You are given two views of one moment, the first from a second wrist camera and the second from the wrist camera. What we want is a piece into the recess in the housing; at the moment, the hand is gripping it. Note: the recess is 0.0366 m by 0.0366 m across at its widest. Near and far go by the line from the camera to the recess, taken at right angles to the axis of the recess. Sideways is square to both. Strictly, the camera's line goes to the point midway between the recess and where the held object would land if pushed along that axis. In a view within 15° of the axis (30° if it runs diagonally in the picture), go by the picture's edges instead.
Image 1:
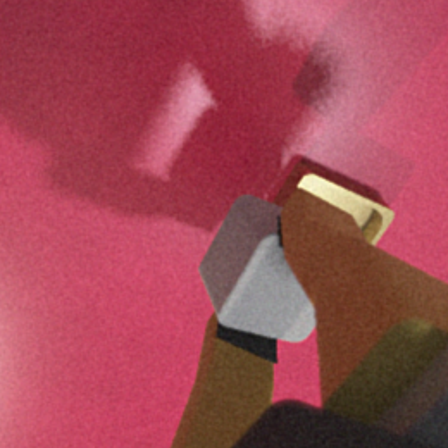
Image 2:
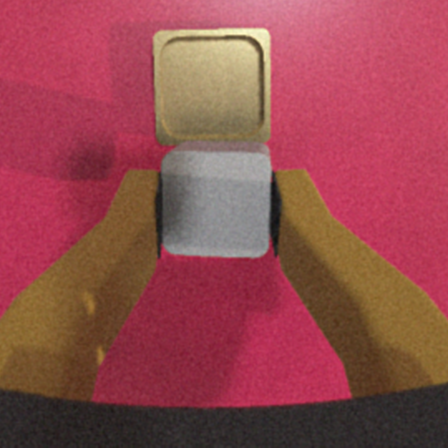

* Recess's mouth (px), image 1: (324, 239)
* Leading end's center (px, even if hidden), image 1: (258, 248)
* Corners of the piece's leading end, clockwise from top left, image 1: (240, 191), (318, 222), (274, 297), (195, 273)
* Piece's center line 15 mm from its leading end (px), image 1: (274, 274)
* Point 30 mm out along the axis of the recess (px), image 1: (351, 290)
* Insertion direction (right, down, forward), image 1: [-0.18, -0.37, 0.91]
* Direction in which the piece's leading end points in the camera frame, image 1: [-0.32, -0.30, 0.90]
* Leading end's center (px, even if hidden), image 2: (222, 187)
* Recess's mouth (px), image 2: (212, 87)
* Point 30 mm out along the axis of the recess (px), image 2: (214, 98)
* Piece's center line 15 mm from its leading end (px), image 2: (218, 197)
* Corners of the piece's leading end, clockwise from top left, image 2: (177, 141), (268, 143), (266, 231), (177, 228)
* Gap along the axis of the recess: 19.7 mm
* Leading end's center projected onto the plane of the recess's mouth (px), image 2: (220, 171)
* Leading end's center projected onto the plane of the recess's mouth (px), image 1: (248, 215)

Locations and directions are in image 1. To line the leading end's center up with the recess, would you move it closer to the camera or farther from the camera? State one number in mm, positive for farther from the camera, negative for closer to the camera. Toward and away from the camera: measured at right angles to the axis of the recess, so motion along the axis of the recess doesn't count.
+21.9

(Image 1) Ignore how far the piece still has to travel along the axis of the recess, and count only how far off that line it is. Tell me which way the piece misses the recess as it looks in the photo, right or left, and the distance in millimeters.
Left, 21.1 millimeters

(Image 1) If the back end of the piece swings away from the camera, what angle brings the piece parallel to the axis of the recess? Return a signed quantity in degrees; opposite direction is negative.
0

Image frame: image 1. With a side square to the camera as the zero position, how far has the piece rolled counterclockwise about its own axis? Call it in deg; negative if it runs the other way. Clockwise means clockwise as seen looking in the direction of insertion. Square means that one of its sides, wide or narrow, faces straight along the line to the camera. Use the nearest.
+33

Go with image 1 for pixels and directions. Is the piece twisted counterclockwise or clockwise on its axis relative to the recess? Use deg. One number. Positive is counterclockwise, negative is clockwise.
-1

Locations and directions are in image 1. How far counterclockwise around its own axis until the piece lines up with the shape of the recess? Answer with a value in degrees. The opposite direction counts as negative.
+1

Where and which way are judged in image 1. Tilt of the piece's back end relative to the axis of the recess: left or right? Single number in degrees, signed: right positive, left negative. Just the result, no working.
+9

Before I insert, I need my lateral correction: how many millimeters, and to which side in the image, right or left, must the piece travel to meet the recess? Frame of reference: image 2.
2.9 mm, left

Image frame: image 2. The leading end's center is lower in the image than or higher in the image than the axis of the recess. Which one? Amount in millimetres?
30.3 mm lower

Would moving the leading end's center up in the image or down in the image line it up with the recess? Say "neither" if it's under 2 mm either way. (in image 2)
Up

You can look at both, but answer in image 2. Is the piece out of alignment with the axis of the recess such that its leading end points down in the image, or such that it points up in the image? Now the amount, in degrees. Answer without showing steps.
5° down

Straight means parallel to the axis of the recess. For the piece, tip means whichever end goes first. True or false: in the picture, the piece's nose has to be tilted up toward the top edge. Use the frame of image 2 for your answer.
True
